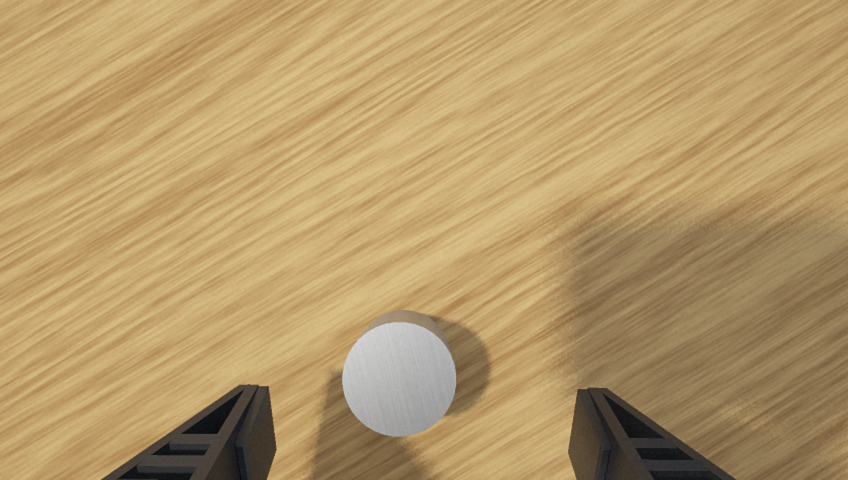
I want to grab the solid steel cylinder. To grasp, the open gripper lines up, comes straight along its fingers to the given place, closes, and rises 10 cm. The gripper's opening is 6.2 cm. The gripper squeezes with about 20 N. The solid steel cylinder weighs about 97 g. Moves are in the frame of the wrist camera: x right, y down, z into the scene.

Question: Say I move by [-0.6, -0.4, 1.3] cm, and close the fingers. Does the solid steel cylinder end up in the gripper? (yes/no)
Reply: yes
